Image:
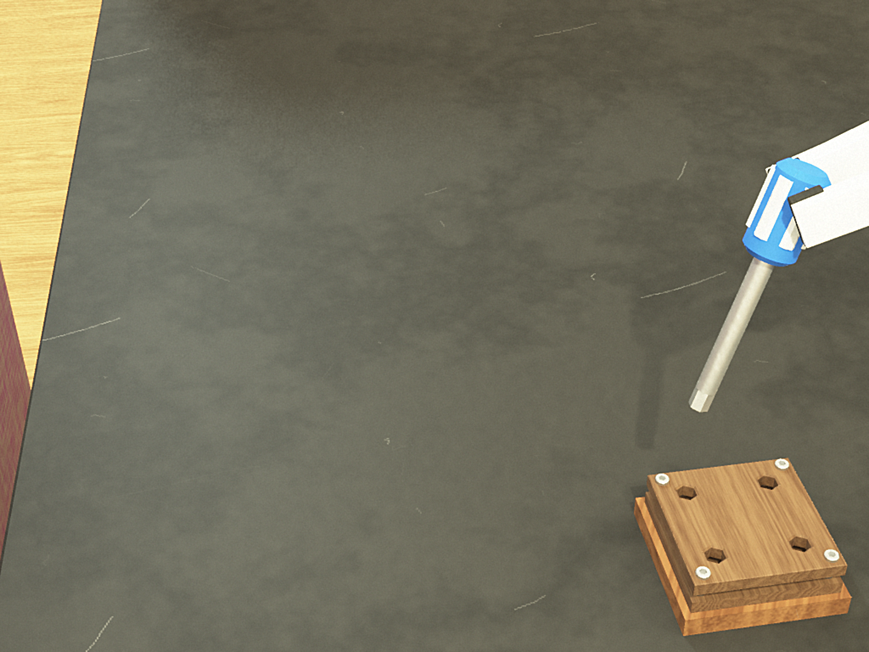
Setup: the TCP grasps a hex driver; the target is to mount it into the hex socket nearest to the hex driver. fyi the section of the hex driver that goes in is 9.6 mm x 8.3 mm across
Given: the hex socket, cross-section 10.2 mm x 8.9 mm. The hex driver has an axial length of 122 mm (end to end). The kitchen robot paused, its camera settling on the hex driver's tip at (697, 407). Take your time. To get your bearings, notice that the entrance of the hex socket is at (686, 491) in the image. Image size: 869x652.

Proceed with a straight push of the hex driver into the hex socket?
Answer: No. Swing the hex driver's rear end 14.9° left and 14.1° closer to the camera, pivoting on its tip. Roll it 8.9° counterclockwise, as seen from its rear end. Shift the hex driver 1.3 mm closer to the camera. Then slide it straight in.
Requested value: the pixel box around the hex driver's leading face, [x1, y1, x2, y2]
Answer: [689, 403, 705, 412]
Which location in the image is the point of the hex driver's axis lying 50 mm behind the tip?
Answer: (740, 313)
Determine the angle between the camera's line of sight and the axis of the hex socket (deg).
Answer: 47.3°
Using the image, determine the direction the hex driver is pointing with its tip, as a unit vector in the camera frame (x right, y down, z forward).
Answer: [-0.30, 0.85, 0.43]
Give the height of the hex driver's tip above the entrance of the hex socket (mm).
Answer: 51.1 mm
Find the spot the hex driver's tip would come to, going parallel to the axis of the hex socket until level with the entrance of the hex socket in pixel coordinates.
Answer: (686, 489)
